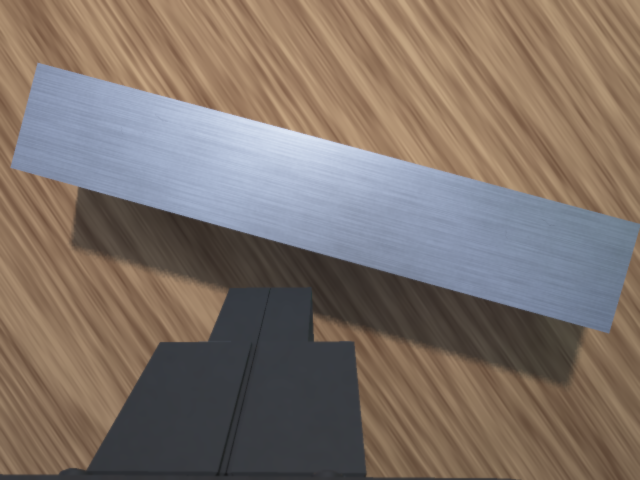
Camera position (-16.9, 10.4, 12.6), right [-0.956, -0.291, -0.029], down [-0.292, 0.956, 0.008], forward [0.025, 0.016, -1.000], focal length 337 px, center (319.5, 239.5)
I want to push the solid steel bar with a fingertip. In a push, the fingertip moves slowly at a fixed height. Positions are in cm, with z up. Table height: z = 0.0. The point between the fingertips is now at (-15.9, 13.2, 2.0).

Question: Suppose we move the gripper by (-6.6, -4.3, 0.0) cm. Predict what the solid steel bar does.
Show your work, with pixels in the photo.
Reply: The push goes from (274, 312) to (517, 242).
In the photo, it goes mostly right.
The center of mass is at (318, 200).
The push's line passes below the center of mass.
Pushing right, below the center of mass, turns it counterclockwise.
Answer: It slides, and turns counterclockwise by about 15° (seen from above).
